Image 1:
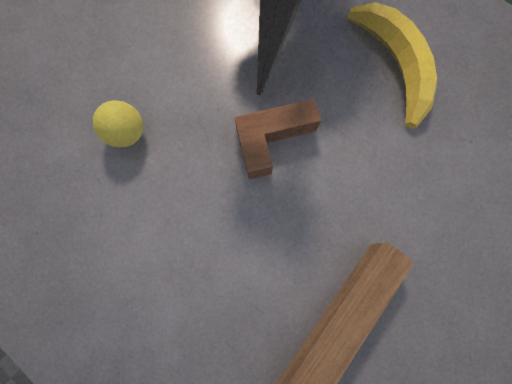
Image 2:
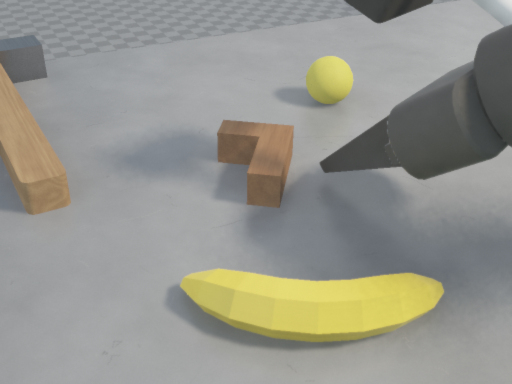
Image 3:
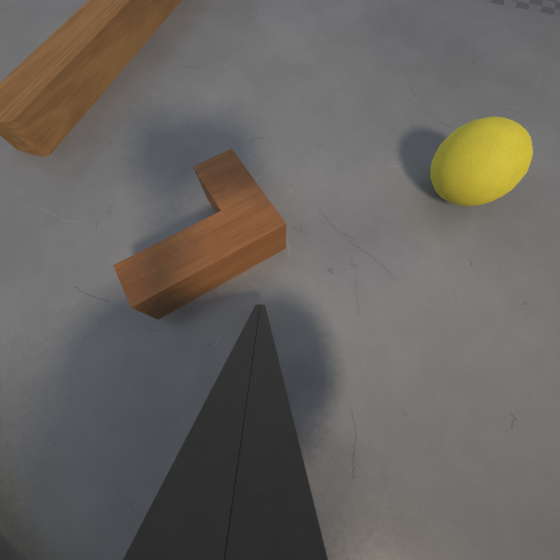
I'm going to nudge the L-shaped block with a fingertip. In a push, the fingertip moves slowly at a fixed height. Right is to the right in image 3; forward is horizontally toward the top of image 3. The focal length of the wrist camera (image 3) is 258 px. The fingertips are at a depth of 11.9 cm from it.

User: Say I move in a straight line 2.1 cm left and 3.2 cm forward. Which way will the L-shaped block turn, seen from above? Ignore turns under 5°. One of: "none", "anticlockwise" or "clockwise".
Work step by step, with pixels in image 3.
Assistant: The push goes from (261, 310) to (221, 248).
In image 3, it goes mostly up.
The center of mass is at (216, 236). Projected to the push's height, it's at (218, 240).
The push's line passes through the center of mass.
Pushing up, through the center of mass, slides it with almost no turn.
Answer: none

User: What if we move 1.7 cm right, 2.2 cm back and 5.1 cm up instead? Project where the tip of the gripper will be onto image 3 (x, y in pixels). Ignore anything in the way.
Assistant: (312, 350)
